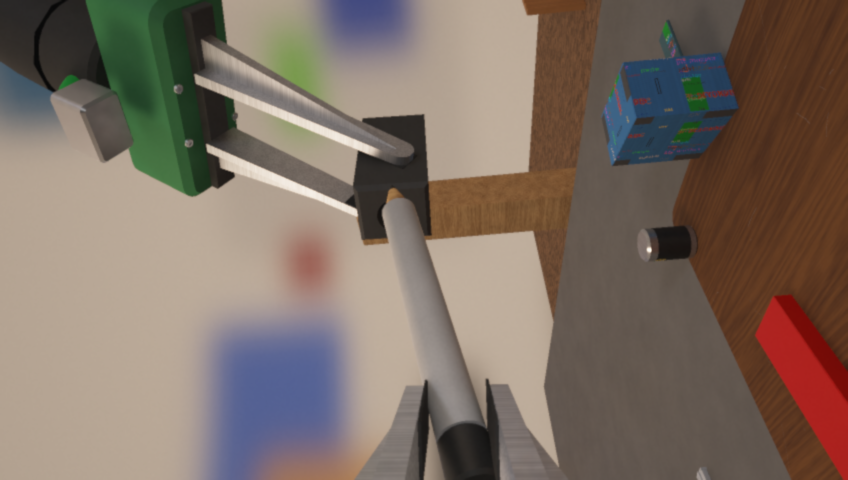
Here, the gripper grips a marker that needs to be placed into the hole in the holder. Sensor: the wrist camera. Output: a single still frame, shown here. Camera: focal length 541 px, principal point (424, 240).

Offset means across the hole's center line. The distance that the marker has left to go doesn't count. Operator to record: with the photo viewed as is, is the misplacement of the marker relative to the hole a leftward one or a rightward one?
Leftward

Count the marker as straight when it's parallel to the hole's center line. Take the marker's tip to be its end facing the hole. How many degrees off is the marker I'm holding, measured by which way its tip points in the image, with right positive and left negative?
-10°

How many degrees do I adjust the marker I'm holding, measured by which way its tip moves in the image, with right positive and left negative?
10°

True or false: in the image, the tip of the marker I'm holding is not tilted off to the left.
False

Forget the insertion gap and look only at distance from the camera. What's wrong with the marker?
Too close to the camera.
